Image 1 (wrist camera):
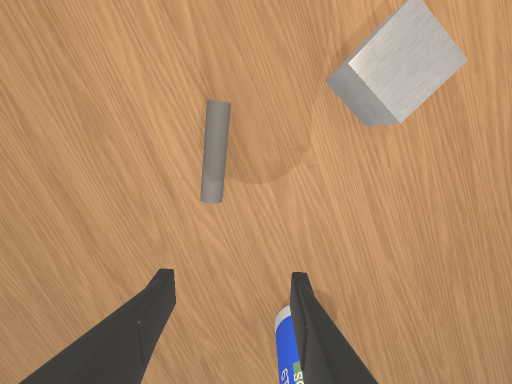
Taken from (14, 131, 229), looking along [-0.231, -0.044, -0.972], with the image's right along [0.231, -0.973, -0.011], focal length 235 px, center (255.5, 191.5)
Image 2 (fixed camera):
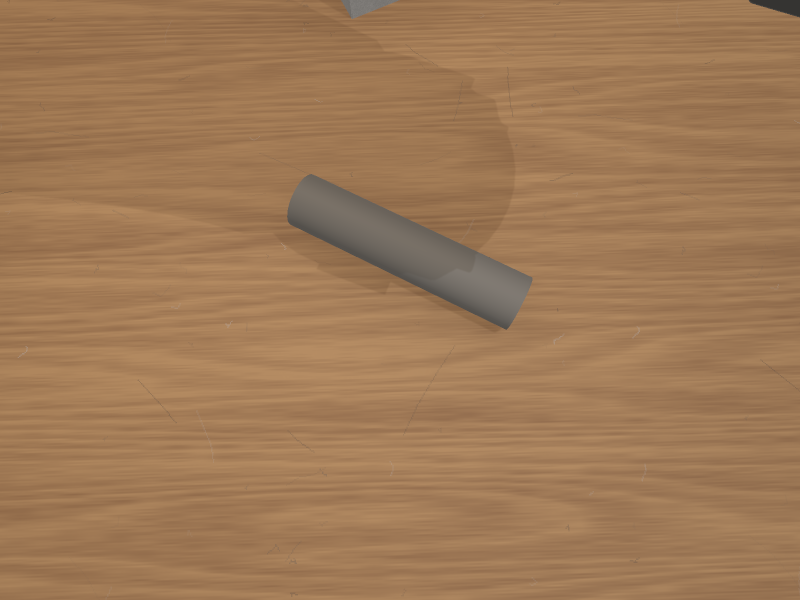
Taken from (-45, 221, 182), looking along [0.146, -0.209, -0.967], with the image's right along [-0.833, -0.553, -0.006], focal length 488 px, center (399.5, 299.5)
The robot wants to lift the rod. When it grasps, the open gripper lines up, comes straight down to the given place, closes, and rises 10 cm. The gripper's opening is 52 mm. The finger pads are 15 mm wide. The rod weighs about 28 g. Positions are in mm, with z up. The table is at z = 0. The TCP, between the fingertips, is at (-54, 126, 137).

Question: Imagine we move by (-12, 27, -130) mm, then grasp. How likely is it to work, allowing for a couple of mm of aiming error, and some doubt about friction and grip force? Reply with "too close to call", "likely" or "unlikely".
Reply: unlikely

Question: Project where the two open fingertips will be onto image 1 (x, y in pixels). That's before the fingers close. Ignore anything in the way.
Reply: (191, 209) and (243, 211)
